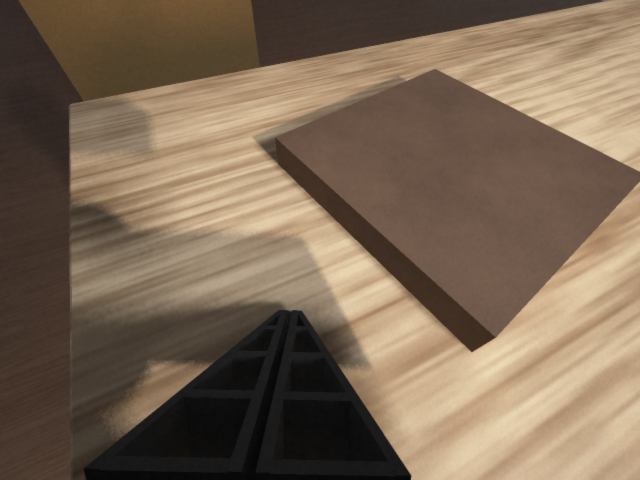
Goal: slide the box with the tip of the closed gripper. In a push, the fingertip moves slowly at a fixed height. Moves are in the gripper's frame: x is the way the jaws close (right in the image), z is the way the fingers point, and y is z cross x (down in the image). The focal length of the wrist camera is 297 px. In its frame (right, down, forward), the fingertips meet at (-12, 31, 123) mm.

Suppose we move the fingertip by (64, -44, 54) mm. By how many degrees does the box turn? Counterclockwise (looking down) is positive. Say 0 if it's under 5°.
0

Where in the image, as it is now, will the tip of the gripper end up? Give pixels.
(415, 197)
